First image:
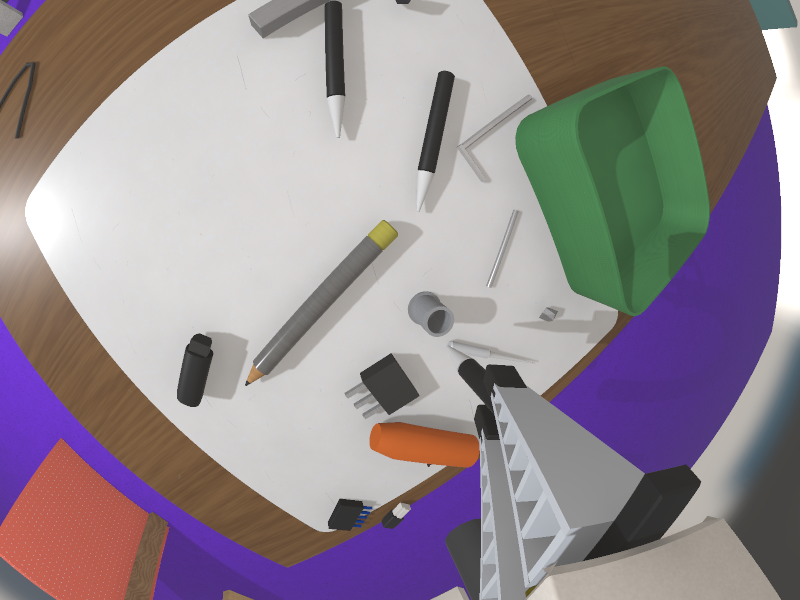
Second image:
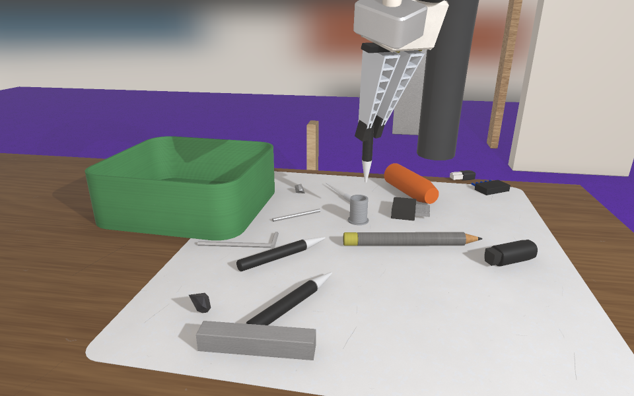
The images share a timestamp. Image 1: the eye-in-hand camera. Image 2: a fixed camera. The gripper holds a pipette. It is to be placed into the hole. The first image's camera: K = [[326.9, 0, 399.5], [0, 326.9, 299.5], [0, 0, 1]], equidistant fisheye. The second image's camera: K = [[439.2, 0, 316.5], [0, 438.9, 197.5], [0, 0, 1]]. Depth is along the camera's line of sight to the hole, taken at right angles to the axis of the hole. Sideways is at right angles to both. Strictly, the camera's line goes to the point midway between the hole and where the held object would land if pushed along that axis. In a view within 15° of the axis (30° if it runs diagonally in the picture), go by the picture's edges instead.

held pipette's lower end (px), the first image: [447, 346]
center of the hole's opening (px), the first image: [439, 321]
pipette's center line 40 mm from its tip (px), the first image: [479, 380]
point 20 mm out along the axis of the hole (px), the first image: [452, 333]
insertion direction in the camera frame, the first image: [-0.26, -0.28, 0.92]
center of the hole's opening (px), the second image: [359, 197]
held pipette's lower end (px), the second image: [365, 182]
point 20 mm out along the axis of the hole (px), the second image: [360, 181]
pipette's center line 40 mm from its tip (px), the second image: [367, 148]
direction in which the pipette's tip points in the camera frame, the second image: [-0.01, 0.93, 0.37]
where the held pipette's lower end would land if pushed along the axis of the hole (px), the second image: [365, 195]
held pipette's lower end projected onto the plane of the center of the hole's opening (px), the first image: [437, 336]

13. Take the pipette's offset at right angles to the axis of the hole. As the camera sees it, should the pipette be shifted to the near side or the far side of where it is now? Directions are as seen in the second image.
the near side

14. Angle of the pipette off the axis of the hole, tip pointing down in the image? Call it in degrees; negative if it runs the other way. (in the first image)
-0.2
